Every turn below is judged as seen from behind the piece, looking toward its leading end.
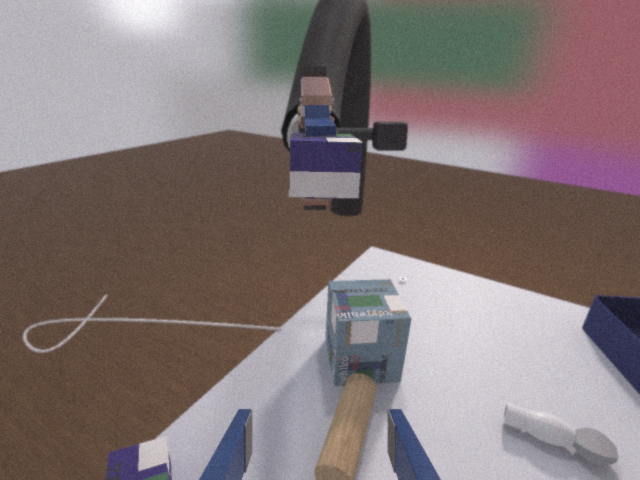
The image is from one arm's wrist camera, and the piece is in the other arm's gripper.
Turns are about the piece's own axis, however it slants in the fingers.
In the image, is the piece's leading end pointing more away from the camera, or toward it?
Toward
